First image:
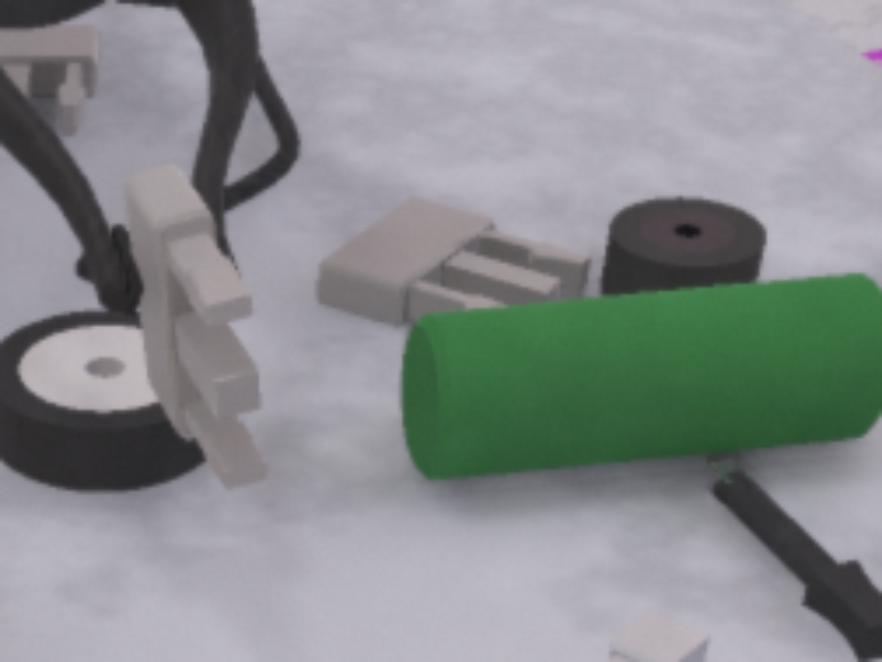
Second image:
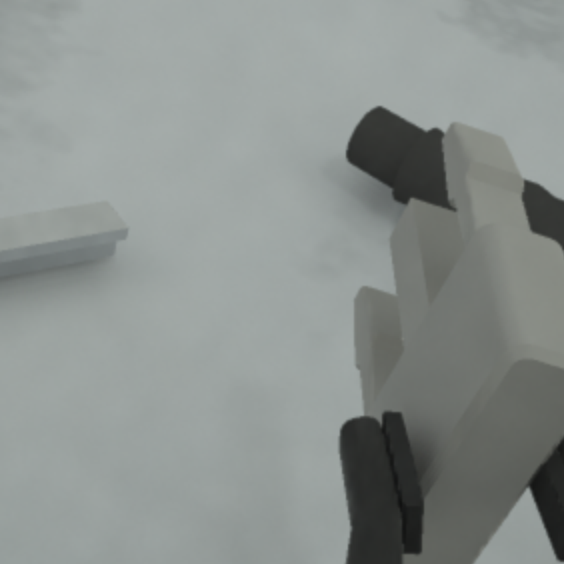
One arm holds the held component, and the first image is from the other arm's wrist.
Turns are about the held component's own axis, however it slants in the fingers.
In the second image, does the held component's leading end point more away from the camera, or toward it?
away

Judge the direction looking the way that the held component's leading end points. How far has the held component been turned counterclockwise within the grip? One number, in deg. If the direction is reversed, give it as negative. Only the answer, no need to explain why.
-20

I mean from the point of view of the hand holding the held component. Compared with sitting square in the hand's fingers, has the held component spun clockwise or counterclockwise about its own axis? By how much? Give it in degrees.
clockwise, 20°

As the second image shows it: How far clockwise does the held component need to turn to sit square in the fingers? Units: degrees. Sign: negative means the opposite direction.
-20
